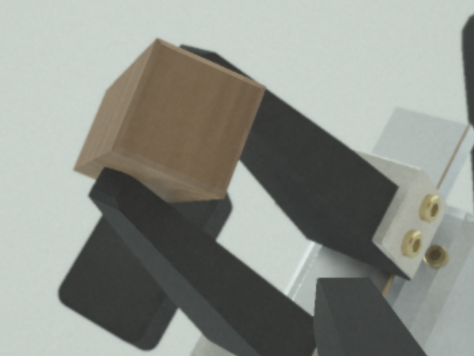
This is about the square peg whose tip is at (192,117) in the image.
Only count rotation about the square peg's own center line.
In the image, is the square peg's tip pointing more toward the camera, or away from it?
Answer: toward
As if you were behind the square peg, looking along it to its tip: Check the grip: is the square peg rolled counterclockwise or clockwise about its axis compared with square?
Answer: clockwise
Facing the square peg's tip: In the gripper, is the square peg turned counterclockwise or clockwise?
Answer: counterclockwise
